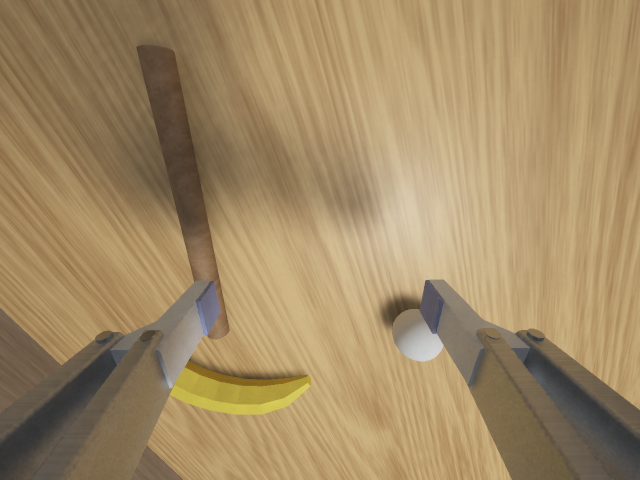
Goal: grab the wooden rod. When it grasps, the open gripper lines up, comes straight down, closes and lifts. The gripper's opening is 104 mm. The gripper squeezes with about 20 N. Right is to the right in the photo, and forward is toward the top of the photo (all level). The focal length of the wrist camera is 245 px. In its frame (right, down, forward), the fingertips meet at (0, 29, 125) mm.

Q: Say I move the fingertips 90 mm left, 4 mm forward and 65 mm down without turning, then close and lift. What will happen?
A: It's held firmly, and lifts cleanly.

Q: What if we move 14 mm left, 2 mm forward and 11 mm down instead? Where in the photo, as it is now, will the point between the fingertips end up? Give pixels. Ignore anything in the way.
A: (293, 280)

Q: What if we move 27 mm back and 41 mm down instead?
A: (319, 293)

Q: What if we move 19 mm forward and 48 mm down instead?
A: (320, 228)

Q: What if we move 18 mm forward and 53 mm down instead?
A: (319, 226)
